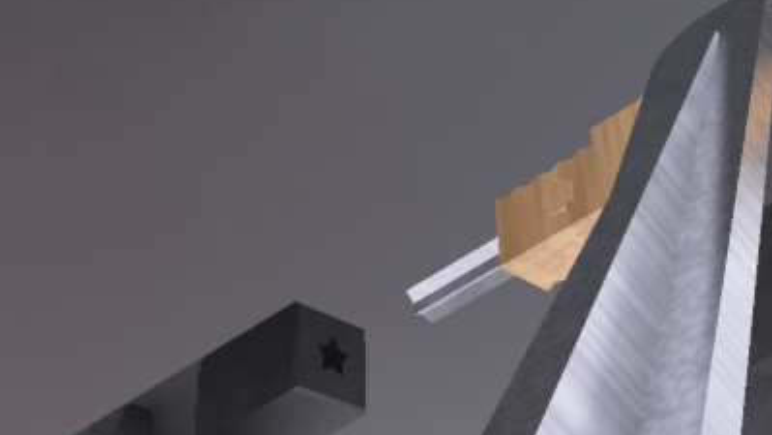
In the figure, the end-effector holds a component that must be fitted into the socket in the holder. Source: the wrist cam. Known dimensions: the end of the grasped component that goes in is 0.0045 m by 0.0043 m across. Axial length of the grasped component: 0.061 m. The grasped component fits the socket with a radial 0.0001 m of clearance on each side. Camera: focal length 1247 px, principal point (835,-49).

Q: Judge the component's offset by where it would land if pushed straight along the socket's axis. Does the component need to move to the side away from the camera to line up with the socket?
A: Yes
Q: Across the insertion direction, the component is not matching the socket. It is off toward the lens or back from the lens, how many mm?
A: Toward the lens, 3.6 mm.
